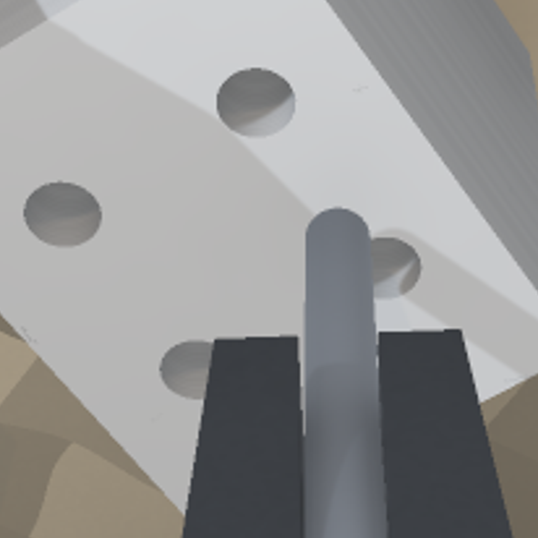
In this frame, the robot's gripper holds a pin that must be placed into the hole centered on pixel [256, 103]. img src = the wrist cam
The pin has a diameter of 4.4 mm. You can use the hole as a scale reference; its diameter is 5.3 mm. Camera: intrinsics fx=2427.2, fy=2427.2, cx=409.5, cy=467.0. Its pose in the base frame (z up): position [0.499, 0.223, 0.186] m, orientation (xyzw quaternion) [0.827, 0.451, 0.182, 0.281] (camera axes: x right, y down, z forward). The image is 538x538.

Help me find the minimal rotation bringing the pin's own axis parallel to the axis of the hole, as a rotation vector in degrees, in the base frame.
[6, 10, 0]
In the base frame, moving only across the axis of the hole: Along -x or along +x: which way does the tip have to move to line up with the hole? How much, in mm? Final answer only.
-x, 10.1 mm
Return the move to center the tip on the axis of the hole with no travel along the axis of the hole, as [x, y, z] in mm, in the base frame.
[-10.1, 0.1, 0.0]
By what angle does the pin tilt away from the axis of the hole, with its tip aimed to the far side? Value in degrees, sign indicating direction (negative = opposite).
+11.6
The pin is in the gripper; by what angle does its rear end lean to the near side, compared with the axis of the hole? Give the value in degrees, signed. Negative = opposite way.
+11.6
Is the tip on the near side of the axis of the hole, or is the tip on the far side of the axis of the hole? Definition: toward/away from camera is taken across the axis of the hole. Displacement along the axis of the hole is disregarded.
Far side
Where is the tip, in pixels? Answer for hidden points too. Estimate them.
(337, 235)
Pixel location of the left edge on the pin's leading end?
(313, 235)
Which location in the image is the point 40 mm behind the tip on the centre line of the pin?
(345, 514)
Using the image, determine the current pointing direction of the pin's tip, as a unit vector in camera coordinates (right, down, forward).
[-0.04, -0.46, 0.89]
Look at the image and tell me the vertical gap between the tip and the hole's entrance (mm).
3.2 mm
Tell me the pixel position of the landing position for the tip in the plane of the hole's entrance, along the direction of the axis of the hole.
(336, 209)
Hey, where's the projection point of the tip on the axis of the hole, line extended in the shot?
(255, 128)
